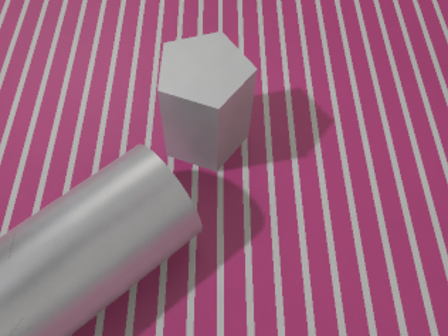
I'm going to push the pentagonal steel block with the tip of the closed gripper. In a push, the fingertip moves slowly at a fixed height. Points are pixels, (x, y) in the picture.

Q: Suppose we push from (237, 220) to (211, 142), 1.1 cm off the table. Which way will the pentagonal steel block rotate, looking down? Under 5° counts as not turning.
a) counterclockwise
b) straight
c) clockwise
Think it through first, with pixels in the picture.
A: In the picture, it goes mostly up.
The center of mass is at (204, 104). Projected to the push's height, it's at (204, 119).
The push's line passes through the center of mass.
Pushing up, through the center of mass, slides it with almost no turn.
Answer: b
